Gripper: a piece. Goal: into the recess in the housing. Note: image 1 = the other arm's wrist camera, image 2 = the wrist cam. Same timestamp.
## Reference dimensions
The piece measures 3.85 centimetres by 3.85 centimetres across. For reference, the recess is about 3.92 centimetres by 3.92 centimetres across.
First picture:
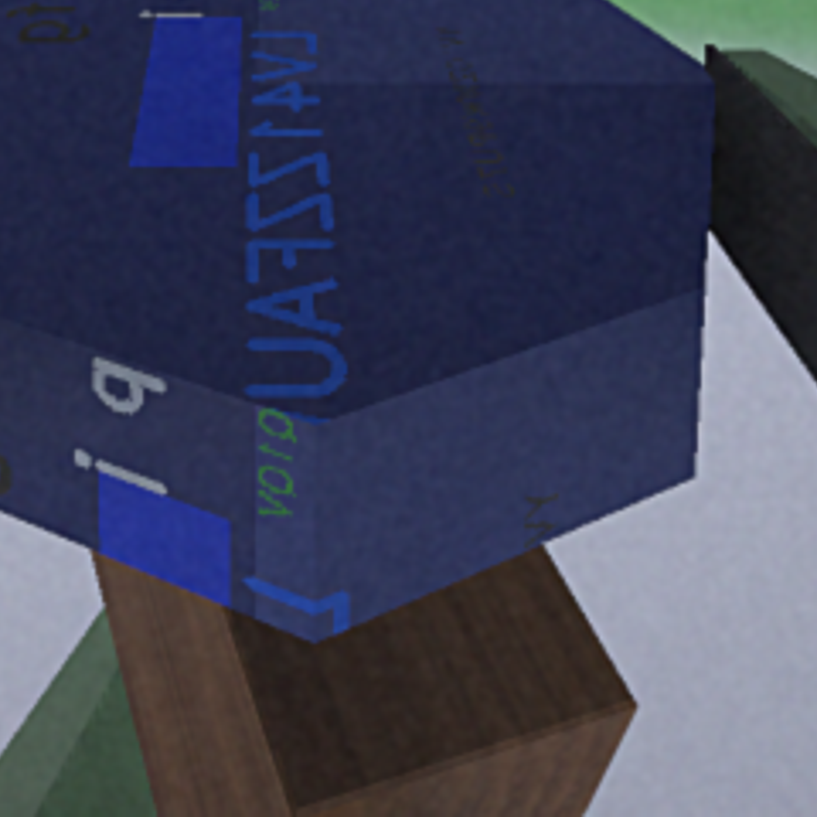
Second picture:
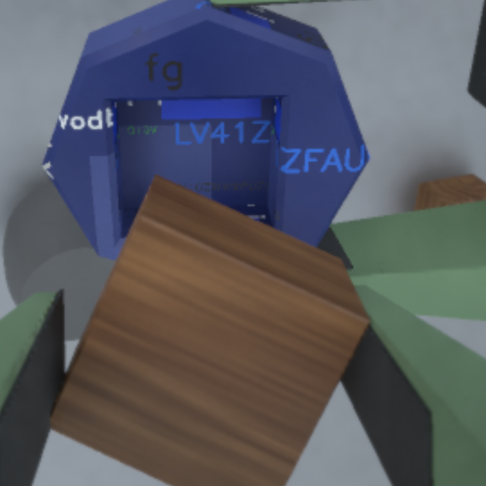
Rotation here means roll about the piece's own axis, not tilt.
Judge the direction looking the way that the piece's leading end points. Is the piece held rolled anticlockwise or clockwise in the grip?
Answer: Clockwise

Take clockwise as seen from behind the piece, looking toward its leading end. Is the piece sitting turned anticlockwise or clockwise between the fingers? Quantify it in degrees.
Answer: Clockwise, 25°

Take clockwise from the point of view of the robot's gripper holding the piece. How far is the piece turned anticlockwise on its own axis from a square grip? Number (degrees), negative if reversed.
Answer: -25
